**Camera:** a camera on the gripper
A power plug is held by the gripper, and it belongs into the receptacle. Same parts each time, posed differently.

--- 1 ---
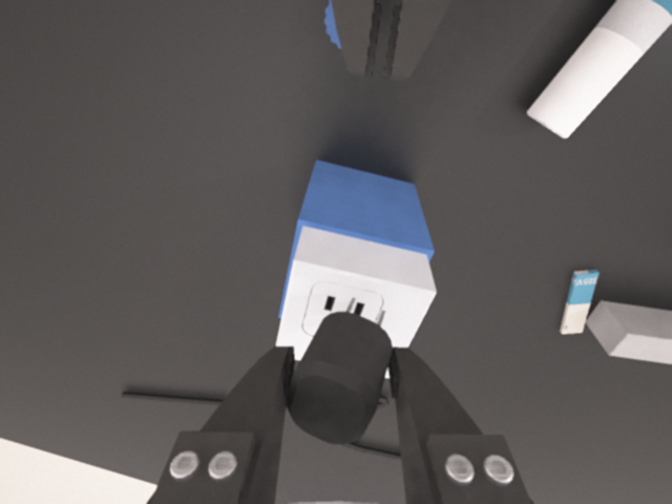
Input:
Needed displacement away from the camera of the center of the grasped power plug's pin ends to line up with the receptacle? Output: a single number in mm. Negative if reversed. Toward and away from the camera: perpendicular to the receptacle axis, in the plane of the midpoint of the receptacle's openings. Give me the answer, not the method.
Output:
5.4
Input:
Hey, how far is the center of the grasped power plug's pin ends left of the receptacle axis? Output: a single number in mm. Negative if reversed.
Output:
-9.3
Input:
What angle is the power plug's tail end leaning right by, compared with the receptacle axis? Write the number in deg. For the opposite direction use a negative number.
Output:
-15
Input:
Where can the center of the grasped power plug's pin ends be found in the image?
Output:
[363, 317]
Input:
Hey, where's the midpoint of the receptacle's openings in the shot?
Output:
[341, 315]

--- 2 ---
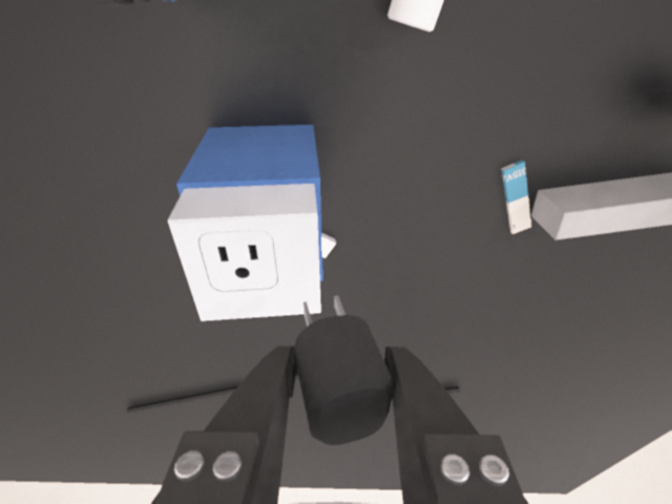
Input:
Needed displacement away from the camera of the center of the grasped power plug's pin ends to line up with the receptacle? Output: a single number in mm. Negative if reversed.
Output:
-4.3
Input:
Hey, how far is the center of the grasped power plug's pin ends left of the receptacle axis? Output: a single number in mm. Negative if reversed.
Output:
-34.7
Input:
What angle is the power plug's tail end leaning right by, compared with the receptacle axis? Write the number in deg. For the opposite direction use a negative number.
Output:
9
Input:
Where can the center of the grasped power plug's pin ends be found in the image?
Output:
[321, 312]
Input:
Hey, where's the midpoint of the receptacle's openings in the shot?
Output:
[240, 262]
